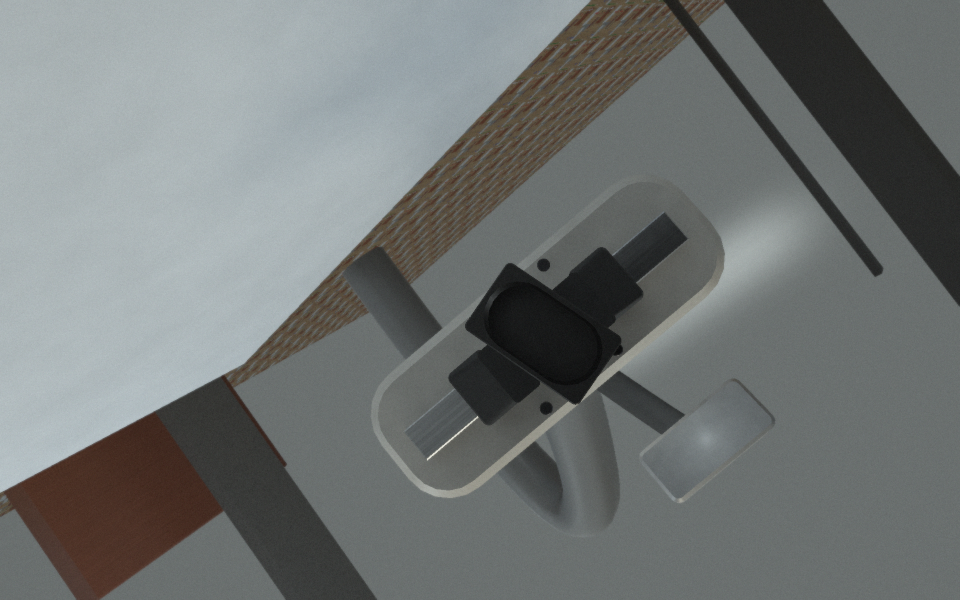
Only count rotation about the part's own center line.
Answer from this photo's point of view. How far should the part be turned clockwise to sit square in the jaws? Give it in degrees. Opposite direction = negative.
15
